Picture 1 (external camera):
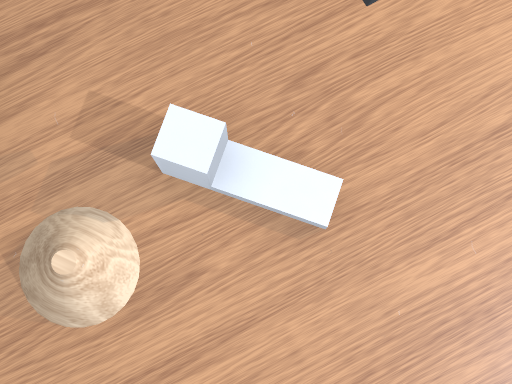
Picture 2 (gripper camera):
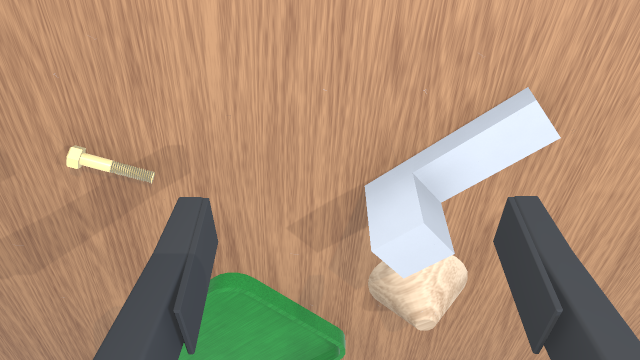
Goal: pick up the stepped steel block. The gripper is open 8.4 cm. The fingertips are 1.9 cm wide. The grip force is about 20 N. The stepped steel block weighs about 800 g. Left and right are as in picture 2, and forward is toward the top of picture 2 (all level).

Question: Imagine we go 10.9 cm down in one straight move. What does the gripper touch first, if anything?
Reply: Nothing
